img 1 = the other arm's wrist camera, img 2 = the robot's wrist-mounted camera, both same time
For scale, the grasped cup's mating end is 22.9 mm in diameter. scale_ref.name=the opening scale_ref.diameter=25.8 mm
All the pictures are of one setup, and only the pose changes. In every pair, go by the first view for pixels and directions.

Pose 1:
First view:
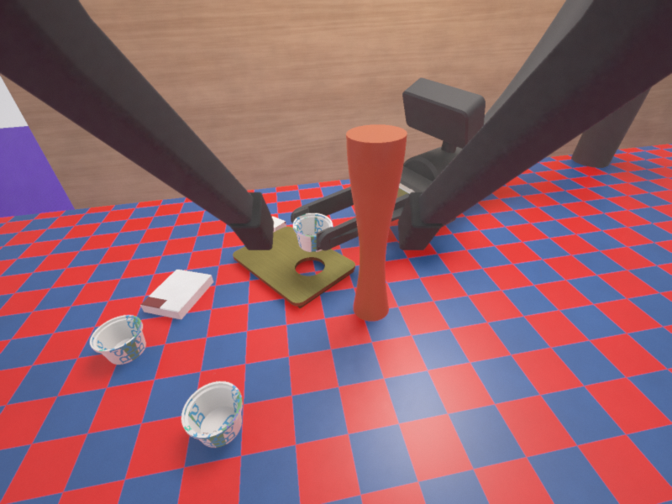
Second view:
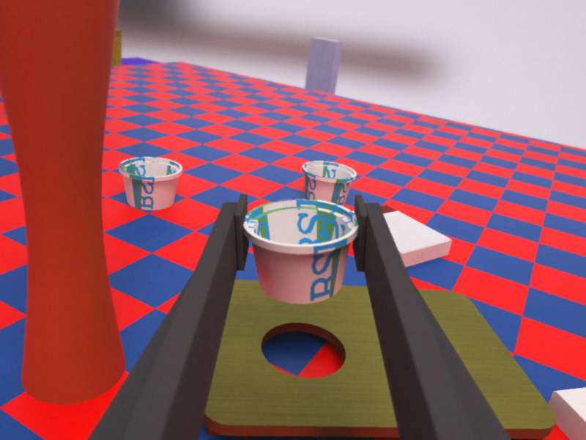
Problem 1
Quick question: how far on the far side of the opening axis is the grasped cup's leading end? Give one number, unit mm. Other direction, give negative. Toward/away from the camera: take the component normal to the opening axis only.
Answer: -2.1

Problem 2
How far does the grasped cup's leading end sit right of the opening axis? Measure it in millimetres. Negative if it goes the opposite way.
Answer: +4.5

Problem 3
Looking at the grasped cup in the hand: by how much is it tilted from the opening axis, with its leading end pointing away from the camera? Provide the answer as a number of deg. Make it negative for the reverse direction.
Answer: +6

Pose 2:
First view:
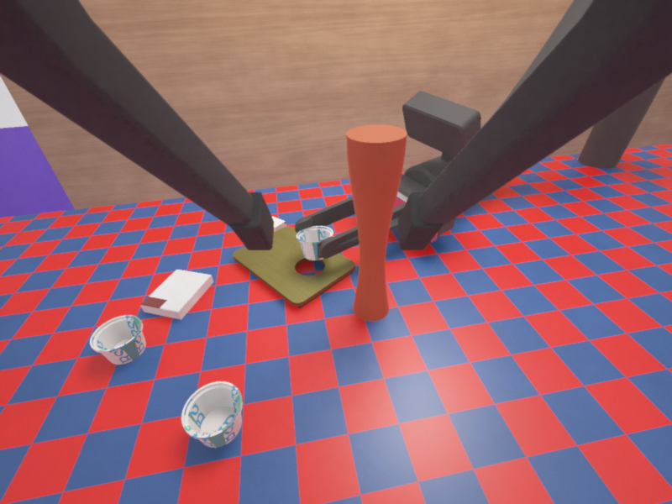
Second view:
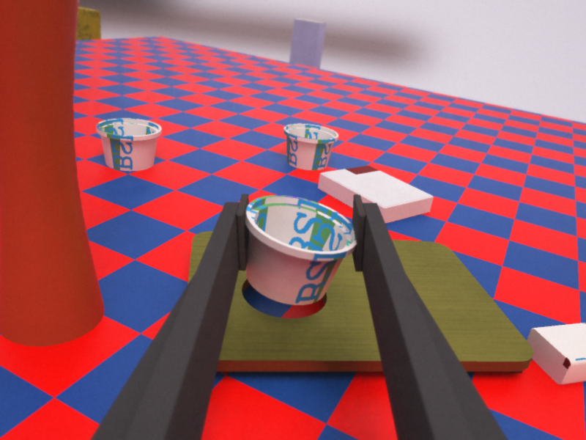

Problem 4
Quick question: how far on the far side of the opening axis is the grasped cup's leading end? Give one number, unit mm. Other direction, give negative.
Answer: +3.8

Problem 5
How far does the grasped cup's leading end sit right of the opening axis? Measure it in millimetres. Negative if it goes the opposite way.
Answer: +7.4

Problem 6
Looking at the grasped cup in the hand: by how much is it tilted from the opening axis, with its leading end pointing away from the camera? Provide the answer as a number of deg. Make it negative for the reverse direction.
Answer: -7

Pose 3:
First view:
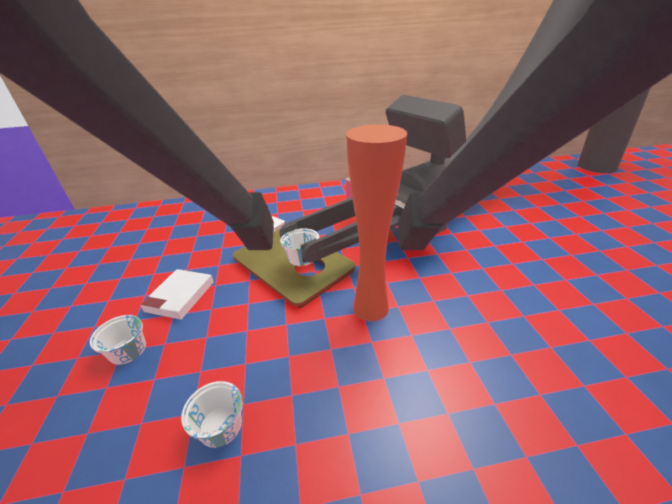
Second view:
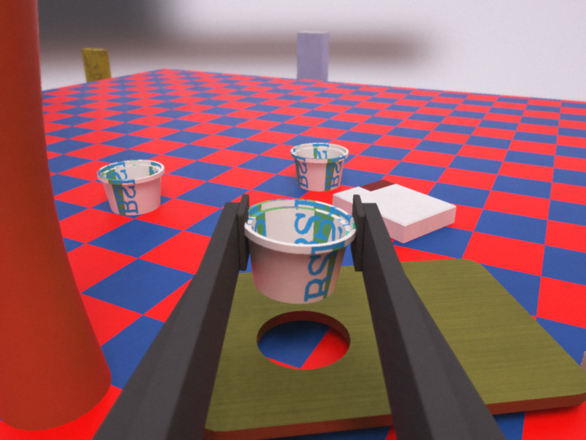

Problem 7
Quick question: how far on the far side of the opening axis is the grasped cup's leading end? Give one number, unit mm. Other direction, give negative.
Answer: -5.6

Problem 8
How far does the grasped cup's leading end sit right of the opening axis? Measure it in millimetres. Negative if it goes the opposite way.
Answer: -5.1

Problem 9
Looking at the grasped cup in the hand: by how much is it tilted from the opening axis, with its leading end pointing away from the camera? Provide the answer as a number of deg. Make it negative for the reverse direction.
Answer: -3
